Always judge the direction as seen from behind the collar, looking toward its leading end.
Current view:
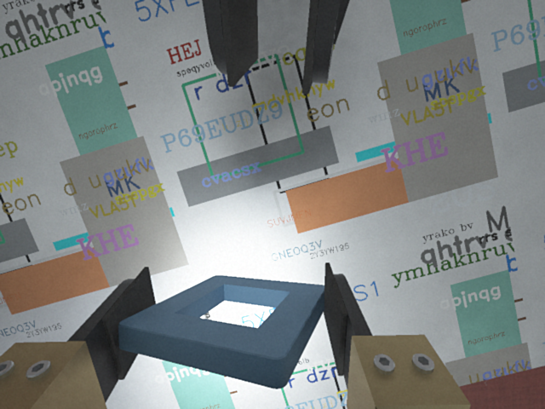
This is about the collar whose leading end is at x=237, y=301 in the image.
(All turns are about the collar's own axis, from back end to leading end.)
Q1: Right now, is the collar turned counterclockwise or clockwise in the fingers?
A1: Counterclockwise

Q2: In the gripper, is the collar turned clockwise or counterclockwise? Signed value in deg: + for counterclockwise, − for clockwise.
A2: 21.1
